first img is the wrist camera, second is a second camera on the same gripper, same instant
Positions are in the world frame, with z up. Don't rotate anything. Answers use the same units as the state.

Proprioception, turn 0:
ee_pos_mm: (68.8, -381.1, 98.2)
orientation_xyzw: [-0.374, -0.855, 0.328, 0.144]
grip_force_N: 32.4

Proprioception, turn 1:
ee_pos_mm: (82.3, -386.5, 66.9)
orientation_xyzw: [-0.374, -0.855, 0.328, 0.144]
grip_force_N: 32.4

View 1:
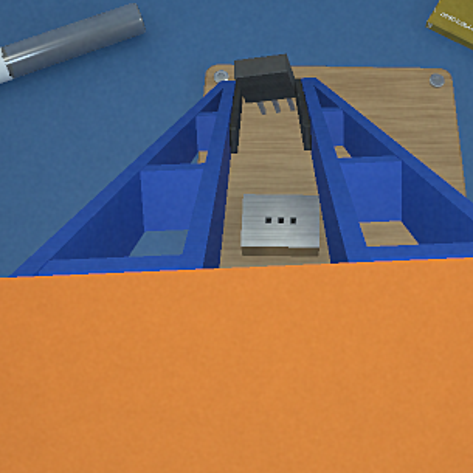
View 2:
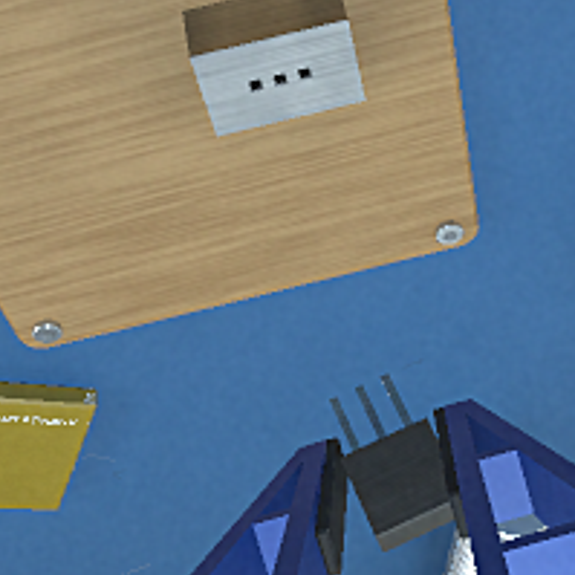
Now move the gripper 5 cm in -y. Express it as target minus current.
(0.0, -50.0, 0.0)

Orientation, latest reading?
[-0.374, -0.855, 0.328, 0.144]

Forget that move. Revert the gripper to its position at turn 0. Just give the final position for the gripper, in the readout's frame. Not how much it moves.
(68.8, -381.1, 98.2)
